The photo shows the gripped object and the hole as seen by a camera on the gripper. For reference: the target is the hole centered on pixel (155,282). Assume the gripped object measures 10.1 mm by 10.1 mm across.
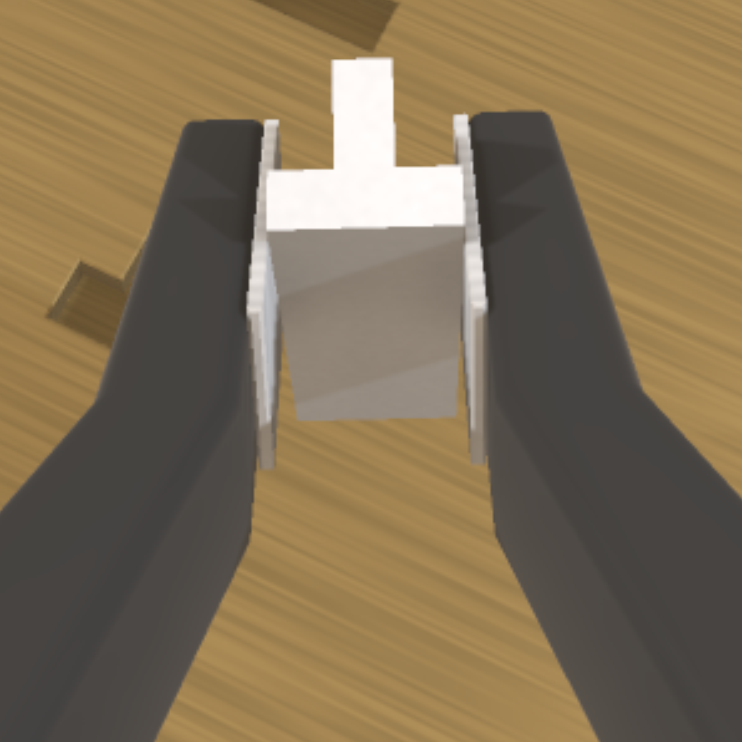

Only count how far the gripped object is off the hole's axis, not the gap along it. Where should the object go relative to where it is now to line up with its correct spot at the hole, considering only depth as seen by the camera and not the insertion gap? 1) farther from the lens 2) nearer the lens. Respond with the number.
1

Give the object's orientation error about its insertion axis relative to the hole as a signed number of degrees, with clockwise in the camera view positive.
-27°

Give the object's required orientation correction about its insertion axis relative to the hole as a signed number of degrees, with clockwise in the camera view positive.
27°

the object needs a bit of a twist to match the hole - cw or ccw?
cw

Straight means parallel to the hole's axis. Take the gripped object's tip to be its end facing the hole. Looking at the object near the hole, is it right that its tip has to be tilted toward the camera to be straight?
No

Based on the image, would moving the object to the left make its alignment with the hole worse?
No

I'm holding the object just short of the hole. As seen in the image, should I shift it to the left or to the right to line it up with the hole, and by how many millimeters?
To the left, 14.9 mm

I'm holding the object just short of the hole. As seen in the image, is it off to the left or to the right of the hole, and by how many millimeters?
To the right, 14.9 mm

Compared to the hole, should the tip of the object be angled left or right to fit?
Left.
